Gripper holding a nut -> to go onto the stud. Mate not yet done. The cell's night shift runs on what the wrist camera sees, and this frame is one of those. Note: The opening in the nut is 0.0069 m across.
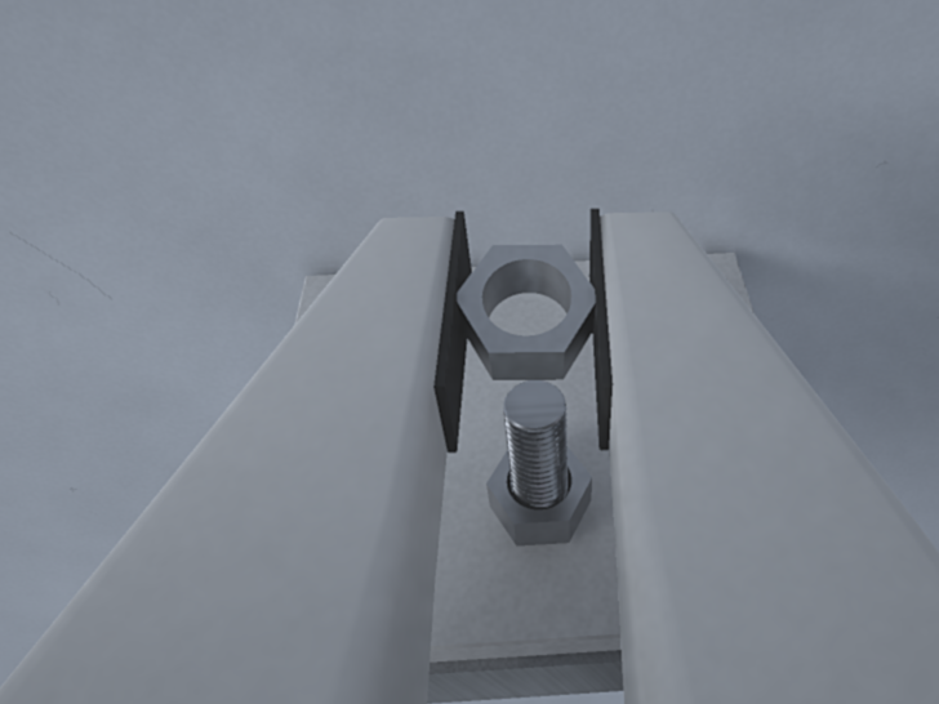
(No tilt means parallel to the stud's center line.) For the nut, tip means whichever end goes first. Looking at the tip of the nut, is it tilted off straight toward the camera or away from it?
Away
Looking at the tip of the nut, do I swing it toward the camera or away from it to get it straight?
Toward
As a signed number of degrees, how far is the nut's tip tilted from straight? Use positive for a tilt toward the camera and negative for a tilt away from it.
-12.9°
